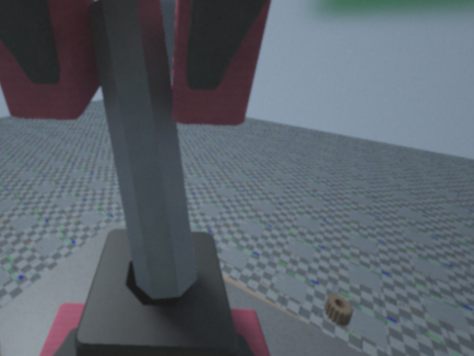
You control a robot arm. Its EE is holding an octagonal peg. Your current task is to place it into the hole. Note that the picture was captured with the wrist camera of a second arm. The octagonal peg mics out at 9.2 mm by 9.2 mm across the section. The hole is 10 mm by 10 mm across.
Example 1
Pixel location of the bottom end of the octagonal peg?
(167, 272)

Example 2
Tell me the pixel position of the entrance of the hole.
(159, 273)

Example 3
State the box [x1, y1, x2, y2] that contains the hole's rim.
[126, 249, 190, 305]

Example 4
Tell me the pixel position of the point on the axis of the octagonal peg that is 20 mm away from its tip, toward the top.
(148, 150)

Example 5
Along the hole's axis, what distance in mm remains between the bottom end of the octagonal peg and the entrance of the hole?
1.1 mm

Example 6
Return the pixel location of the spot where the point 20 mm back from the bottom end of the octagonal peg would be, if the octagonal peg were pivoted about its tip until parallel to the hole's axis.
(172, 155)

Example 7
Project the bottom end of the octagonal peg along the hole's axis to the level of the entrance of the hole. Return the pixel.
(166, 277)

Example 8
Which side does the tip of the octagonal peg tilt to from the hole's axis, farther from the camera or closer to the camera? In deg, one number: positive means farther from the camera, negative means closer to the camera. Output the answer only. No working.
-6

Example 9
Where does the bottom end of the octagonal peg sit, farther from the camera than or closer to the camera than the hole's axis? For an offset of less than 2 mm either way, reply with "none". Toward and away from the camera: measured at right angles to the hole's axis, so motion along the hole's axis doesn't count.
none

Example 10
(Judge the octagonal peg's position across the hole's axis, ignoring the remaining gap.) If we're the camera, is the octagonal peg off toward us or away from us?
toward us

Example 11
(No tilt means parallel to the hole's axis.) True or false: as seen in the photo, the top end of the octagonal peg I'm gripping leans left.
True

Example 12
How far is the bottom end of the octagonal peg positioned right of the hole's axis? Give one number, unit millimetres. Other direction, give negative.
1.3

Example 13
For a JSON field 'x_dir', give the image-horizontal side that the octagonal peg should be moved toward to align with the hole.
left
